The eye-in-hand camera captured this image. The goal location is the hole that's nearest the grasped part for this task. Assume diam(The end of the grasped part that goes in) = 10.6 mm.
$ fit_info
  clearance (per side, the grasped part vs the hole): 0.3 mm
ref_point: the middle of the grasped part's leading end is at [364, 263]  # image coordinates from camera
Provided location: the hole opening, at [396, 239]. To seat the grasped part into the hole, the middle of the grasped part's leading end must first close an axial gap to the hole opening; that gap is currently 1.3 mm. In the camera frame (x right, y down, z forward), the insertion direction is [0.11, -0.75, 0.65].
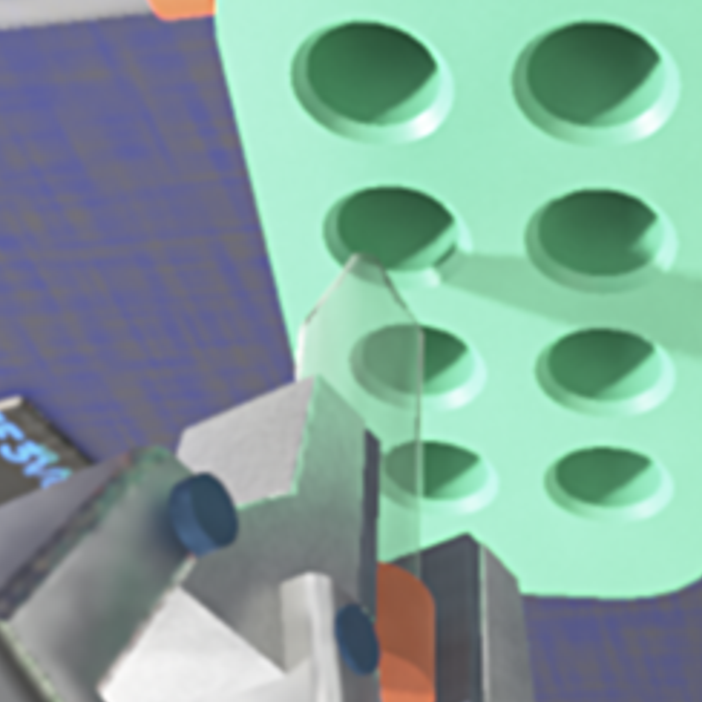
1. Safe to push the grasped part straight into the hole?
No. Tilt the grasped part's back end 5.8 degrees left and 5.1 degrees farther from the camera, pivoting on its tip. Shift the grasped part 2.4 mm right and 2.5 mm closer to the camera. Then slide it straight in.
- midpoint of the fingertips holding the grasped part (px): [359, 510]
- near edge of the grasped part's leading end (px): [366, 252]
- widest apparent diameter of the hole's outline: 125 px
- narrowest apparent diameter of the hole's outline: 85 px
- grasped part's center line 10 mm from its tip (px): [361, 342]
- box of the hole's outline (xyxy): [334, 194, 458, 281]
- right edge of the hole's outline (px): [457, 250]
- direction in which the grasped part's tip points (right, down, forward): [0.00, -0.71, 0.71]
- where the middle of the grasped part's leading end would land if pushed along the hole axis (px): [366, 252]
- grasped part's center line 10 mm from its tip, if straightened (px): [348, 347]
